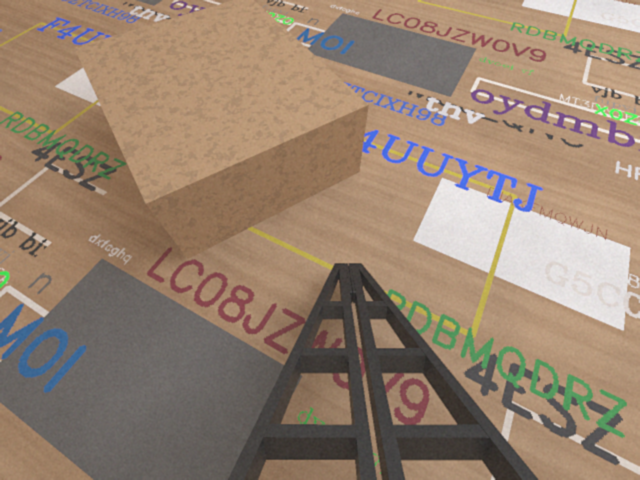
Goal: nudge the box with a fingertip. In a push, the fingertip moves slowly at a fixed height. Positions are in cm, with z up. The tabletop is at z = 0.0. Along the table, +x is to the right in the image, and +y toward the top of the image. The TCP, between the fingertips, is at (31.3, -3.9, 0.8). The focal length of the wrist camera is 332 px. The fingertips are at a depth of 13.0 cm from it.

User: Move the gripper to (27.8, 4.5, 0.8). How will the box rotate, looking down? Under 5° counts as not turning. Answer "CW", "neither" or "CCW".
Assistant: CCW

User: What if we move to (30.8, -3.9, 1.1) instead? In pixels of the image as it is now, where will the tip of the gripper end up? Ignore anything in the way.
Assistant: (333, 265)

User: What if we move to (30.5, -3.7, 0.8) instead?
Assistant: (327, 263)

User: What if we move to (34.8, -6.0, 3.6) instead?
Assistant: (476, 290)

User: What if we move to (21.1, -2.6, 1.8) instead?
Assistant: (85, 228)

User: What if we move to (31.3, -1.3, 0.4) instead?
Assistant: (344, 219)
